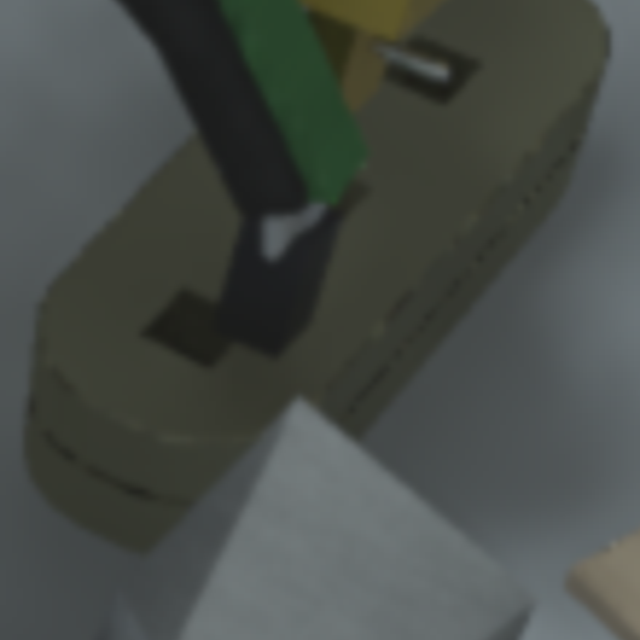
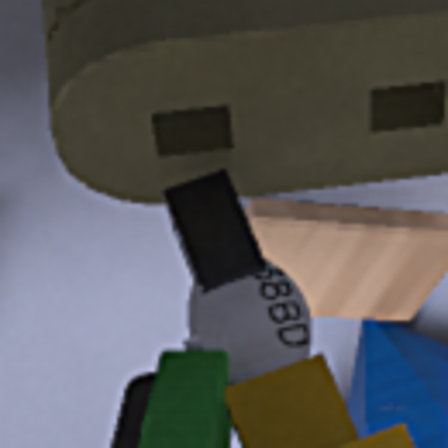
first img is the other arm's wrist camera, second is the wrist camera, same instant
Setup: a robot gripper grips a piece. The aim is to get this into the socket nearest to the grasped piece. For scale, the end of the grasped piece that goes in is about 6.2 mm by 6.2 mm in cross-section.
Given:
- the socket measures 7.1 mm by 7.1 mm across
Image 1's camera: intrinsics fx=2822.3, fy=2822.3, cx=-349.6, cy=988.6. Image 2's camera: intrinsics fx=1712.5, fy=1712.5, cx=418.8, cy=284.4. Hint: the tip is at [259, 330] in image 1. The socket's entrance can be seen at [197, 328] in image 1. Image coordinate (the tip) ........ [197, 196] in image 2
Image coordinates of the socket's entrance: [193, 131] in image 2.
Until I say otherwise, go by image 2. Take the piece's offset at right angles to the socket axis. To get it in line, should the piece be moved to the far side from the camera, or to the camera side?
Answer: To the camera side, 6 mm.

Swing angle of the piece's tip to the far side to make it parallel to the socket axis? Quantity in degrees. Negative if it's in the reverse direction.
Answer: -0.9

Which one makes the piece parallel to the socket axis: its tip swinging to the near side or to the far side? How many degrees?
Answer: near side, 0.9°

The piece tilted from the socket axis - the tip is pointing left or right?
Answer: left

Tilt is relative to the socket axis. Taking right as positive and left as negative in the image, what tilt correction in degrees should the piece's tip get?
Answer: 13.2°
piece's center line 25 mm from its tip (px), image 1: [340, 56]
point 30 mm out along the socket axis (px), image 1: [246, 42]
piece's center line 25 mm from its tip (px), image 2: [290, 419]
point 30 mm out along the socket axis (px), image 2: [227, 425]
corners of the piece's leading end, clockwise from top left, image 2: [161, 188], [225, 167], [232, 202], [170, 224]
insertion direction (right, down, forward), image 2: [-0.16, -0.86, 0.48]
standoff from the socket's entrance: 3 mm
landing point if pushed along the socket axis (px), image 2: [194, 166]
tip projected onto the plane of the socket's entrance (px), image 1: [254, 359]
